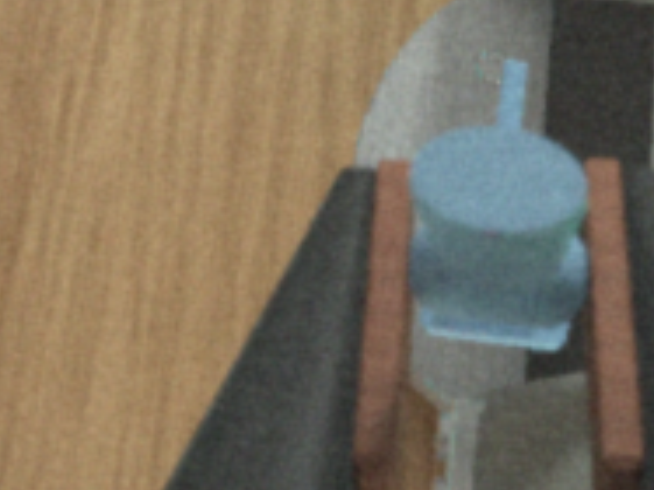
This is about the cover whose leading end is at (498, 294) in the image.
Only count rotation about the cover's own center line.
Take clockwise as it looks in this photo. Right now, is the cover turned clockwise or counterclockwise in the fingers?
Clockwise

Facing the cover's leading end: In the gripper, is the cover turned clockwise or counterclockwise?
Counterclockwise

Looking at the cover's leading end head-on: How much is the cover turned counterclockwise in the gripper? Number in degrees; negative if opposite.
+7
